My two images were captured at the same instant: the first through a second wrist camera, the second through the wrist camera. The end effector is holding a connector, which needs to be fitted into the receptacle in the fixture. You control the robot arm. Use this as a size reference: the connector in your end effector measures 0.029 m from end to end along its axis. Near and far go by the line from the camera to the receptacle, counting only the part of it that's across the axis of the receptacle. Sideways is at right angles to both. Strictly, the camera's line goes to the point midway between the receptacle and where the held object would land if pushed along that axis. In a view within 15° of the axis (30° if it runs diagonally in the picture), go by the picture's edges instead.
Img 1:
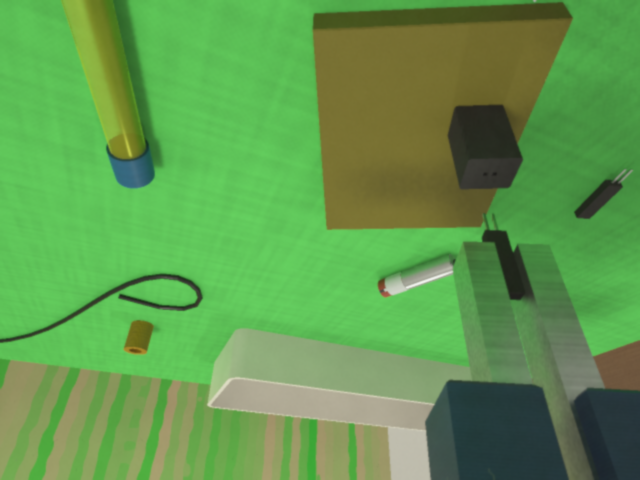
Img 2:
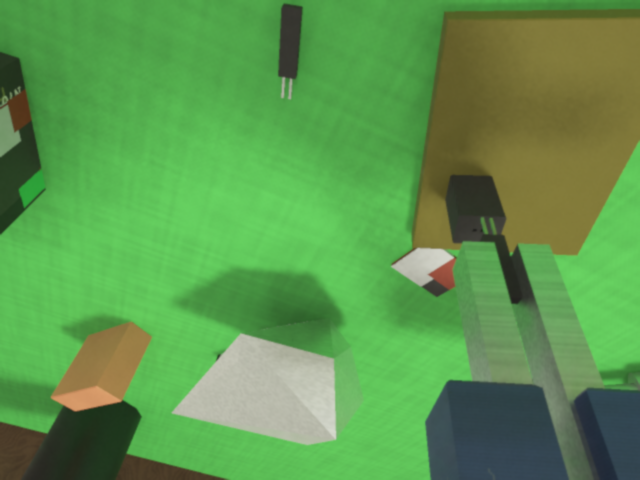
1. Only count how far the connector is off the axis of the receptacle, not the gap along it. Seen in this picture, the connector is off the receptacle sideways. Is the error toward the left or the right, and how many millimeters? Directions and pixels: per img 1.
Toward the left, 3.4 mm

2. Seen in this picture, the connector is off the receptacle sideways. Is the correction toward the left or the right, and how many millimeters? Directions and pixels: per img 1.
Toward the right, 3.4 mm

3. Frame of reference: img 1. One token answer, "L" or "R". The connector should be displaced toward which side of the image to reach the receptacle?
R

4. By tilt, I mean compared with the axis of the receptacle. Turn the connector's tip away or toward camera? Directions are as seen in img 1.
toward

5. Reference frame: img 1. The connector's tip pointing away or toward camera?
away

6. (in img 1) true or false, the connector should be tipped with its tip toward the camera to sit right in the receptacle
true

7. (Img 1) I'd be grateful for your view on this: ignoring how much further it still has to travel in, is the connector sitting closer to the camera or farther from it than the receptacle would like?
farther
